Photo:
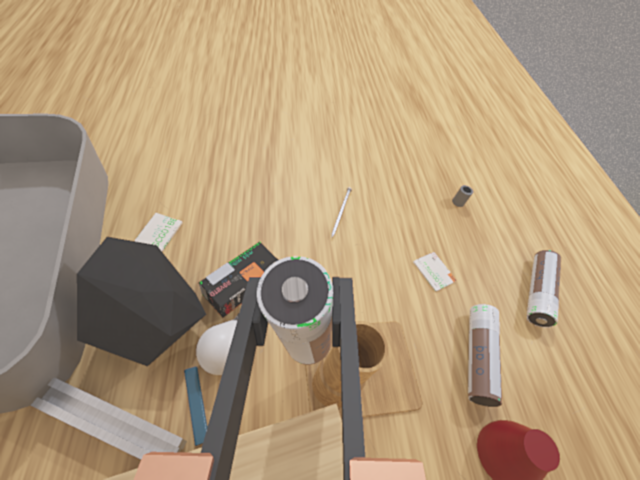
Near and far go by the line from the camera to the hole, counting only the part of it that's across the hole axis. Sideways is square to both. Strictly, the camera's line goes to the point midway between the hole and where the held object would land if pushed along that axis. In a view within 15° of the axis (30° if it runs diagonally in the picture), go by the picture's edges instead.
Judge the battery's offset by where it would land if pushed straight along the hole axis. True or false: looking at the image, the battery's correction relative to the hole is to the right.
True
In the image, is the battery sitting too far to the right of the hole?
No
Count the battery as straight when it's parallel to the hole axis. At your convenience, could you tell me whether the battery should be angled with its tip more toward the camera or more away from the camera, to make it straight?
Toward
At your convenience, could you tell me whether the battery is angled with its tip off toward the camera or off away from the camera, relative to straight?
Away
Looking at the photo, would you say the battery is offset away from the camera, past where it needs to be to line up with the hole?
No
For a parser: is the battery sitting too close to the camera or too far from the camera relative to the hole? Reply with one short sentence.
It is too close to the camera.
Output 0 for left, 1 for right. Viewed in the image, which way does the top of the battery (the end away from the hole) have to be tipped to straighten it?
1
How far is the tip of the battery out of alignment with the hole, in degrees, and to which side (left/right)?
4 degrees, right
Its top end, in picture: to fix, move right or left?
right
